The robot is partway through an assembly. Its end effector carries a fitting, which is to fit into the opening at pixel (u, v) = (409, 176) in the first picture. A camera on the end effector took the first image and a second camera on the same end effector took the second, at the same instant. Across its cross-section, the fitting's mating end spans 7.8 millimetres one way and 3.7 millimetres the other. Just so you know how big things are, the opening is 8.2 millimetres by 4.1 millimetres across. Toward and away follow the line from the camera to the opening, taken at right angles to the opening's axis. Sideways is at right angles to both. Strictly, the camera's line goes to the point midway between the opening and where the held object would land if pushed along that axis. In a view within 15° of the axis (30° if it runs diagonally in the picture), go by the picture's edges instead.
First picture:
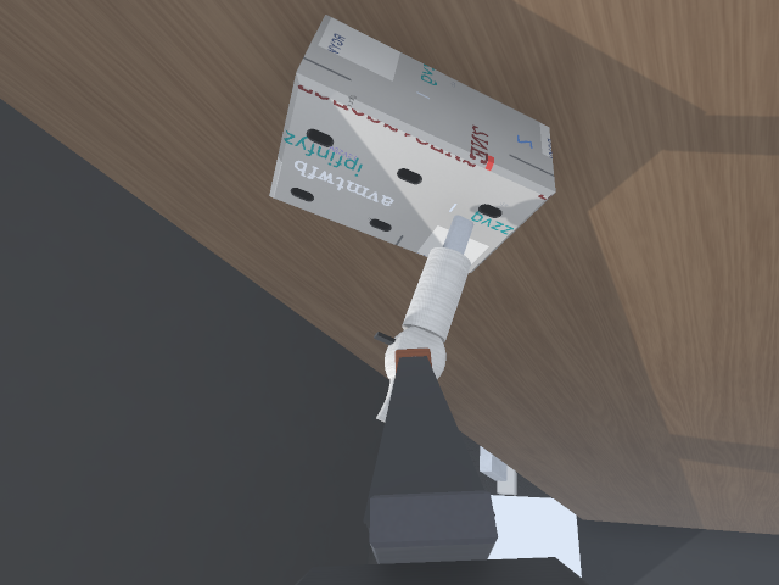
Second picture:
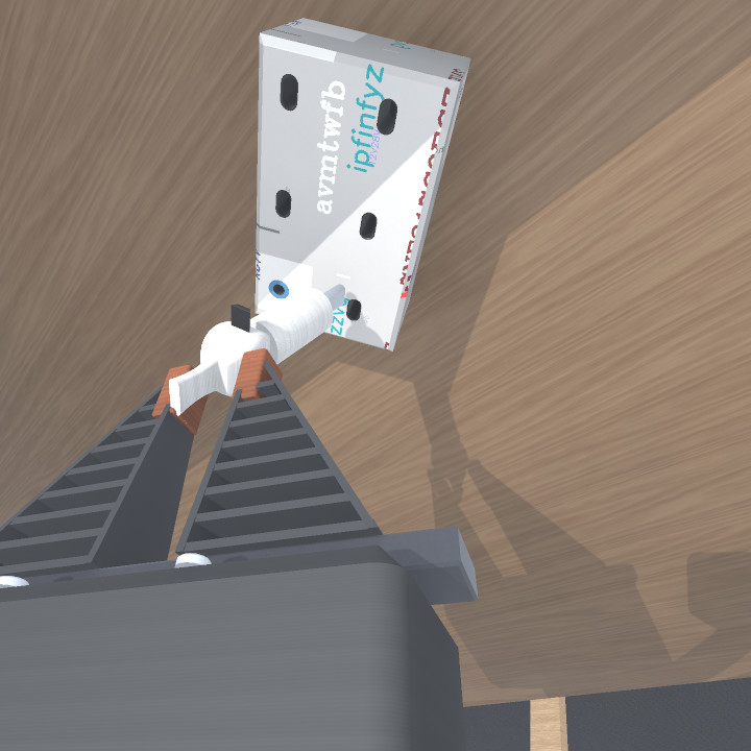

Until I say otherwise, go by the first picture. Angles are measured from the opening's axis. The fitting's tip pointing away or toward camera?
toward
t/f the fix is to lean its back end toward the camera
true
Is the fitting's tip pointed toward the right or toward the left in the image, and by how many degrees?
Toward the right, 12°
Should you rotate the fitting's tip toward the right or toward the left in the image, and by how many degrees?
Toward the left, 12°
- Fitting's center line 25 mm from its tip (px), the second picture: (298, 321)
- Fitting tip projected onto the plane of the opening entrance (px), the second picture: (343, 288)
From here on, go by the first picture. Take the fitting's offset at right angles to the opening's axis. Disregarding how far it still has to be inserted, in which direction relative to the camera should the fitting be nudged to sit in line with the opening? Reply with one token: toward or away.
toward
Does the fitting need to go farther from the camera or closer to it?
Closer to the camera, by 14 mm.
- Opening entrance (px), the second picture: (368, 226)
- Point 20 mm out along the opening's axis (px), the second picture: (352, 255)
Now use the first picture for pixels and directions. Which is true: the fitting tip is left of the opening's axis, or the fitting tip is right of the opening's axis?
Right
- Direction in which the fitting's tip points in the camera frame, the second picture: [0.45, -0.44, 0.77]
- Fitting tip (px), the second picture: (340, 294)
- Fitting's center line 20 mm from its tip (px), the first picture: (446, 268)
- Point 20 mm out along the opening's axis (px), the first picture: (401, 219)
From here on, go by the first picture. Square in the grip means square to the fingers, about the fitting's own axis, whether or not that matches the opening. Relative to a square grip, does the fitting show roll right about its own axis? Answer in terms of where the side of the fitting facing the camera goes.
Yes
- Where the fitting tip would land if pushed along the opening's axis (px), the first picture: (464, 211)
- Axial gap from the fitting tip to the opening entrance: 4 mm
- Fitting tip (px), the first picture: (464, 220)
